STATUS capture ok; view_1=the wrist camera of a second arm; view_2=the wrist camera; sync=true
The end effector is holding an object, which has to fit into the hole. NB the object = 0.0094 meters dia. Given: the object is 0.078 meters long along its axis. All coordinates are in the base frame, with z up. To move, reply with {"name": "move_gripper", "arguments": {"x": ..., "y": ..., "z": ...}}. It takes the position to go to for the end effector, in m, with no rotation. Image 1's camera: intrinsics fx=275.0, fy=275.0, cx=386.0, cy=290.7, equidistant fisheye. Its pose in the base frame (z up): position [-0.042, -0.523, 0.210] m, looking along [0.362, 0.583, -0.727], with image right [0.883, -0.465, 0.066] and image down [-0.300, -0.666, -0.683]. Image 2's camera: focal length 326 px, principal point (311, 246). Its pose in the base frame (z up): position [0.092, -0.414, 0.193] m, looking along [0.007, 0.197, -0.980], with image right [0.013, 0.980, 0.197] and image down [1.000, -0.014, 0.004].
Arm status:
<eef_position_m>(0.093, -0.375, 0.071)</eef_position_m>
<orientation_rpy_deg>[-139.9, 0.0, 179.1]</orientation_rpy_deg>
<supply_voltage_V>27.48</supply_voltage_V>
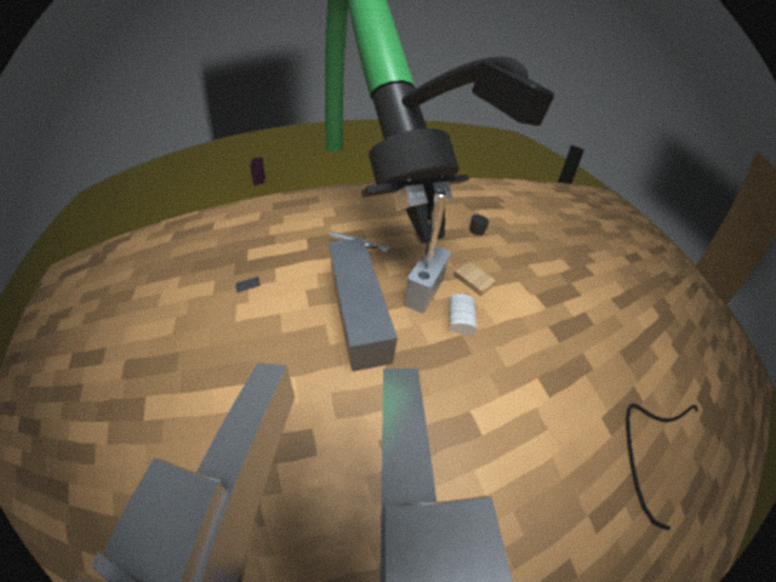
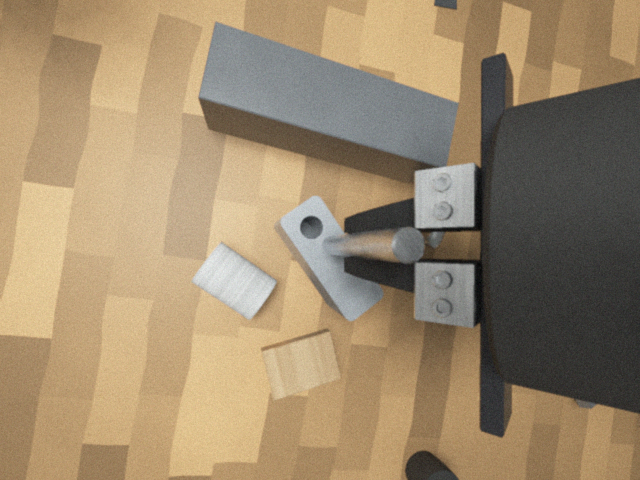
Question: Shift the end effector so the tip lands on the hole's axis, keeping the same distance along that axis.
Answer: {"name": "move_gripper", "arguments": {"x": 0.084, "y": -0.385, "z": 0.071}}
